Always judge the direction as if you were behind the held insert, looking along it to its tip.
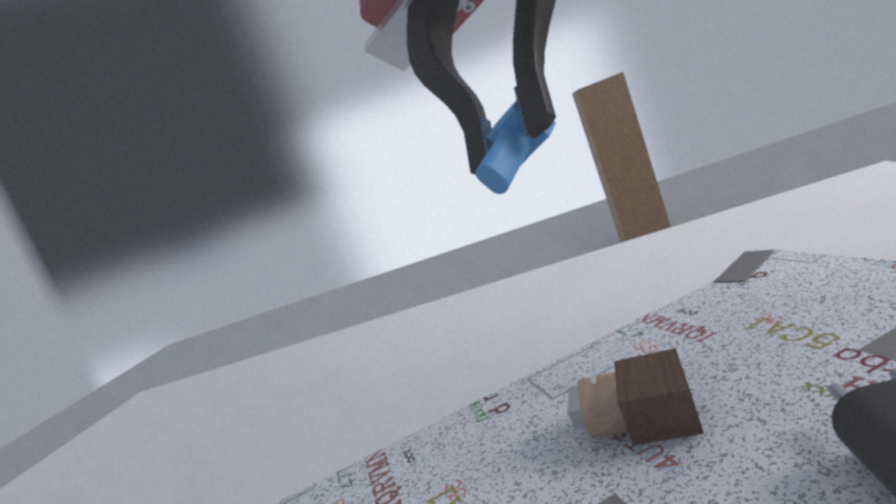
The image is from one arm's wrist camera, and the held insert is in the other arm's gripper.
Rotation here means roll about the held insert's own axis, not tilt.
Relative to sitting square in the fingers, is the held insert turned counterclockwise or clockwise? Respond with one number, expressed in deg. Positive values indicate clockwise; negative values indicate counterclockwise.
8

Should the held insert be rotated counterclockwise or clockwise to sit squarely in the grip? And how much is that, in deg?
8 deg counterclockwise
